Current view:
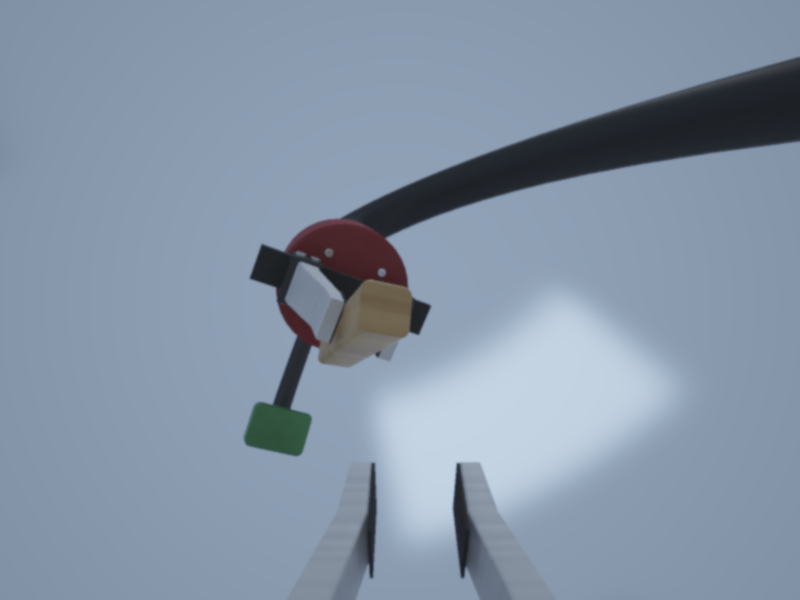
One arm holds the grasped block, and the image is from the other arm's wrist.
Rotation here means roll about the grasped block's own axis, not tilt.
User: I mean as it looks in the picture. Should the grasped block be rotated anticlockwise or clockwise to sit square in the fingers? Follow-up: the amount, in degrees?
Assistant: clockwise, 7°

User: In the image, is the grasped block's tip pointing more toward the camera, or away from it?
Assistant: toward
